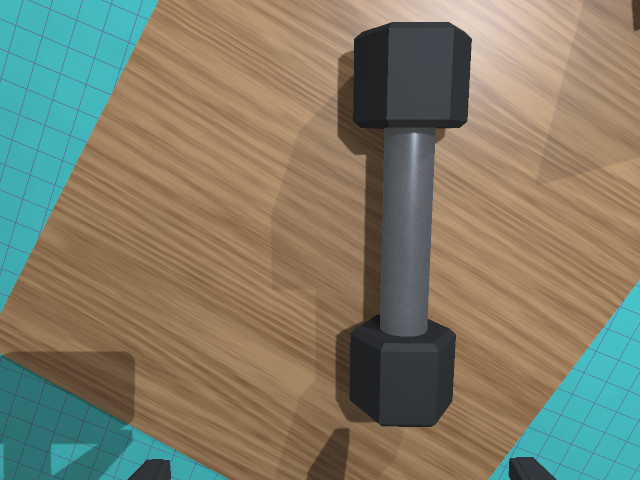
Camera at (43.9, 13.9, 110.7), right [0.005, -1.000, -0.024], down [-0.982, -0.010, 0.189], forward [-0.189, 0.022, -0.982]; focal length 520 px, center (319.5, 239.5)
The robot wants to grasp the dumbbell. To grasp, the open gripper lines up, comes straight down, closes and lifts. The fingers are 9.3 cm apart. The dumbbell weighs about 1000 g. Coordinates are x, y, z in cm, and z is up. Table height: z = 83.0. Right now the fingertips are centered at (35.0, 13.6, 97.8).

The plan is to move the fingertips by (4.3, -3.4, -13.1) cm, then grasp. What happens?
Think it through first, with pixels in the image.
Open fingertips: (311, 233) and (496, 229)
Their height above the table: 1.7 cm
Way in: clear.
The fingers overlap it by 1.8 cm from their tips.
Width at the pads: 2.3 cm
Once gripped, the pads press on it head-on.
Weight: about 1000 g
Center of mass: (406, 231), 0.1 cm horizontally from the middle of where it's gripped
The pads can hold that.
Answer: It's held firmly, and lifts cleanly.

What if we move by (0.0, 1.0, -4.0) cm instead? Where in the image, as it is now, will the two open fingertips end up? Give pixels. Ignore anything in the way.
(178, 397) and (442, 395)

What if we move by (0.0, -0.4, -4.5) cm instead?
(218, 391) and (476, 389)
